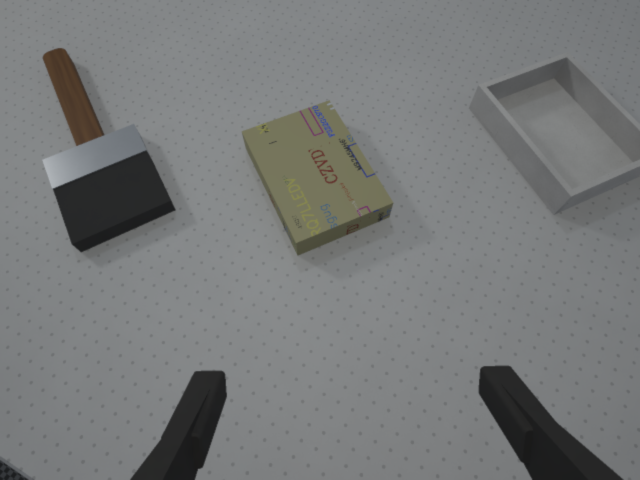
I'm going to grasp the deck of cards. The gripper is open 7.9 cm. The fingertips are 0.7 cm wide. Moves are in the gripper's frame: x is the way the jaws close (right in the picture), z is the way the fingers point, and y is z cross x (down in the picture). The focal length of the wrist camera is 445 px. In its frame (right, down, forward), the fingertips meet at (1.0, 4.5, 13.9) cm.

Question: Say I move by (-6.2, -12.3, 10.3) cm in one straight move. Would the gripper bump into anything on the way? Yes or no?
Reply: No

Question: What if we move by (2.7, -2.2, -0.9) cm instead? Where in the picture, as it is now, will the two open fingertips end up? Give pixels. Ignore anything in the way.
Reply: (312, 331) and (592, 326)

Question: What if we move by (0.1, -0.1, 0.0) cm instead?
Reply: (231, 380) and (483, 376)

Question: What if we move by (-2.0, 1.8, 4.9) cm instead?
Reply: (204, 360) and (388, 357)

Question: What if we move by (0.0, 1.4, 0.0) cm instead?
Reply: (229, 423) and (475, 419)

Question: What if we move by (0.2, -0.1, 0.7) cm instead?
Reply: (237, 369) and (477, 365)

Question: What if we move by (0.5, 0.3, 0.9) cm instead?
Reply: (247, 378) and (482, 374)

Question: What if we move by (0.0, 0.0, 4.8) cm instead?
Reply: (249, 321) and (438, 317)
